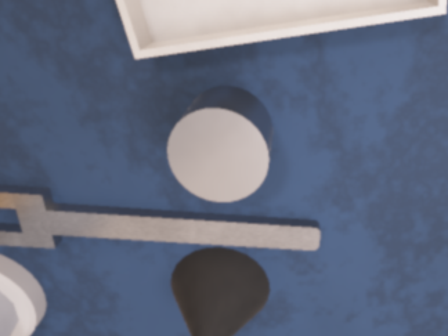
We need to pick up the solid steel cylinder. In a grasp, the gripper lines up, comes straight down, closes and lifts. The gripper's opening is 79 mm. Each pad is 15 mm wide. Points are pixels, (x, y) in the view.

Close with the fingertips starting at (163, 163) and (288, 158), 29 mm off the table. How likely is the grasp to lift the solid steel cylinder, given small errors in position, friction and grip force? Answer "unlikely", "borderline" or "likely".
likely
